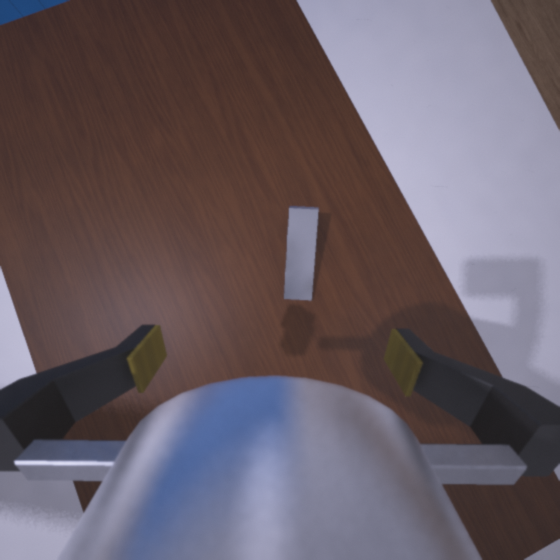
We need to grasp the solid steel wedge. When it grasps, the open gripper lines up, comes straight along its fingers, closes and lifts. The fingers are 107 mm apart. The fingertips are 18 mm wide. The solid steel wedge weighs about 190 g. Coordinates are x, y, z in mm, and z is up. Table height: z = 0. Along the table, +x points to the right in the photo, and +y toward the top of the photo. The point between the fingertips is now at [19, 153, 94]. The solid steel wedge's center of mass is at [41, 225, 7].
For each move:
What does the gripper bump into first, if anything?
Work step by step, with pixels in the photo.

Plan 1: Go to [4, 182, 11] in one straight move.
Path of the gripper's tip: [276, 342] to [259, 291]
Height above the table: 94 mm to 11 mm
Nothing is in the way.
Answer: Nothing
